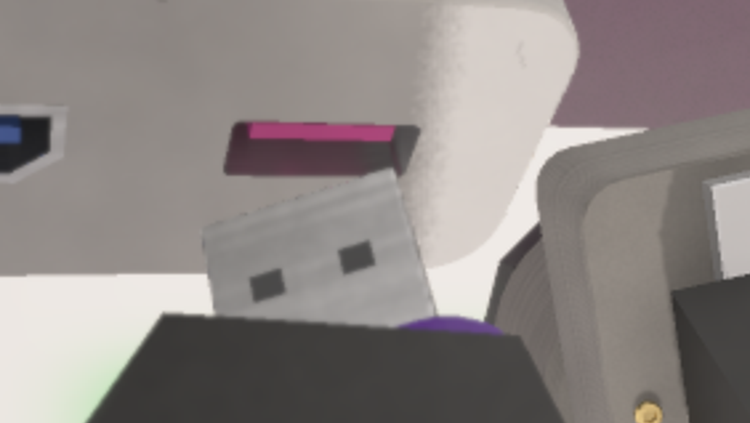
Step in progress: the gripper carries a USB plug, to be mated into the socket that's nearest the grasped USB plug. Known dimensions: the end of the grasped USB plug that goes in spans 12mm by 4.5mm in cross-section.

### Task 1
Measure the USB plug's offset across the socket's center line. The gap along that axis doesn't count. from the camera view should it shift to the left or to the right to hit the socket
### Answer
to the right
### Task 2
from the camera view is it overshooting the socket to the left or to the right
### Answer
to the left
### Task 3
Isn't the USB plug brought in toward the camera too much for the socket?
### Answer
Yes
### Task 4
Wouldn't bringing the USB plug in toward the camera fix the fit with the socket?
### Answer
No
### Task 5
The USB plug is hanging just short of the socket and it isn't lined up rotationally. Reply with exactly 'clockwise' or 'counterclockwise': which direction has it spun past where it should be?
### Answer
counterclockwise
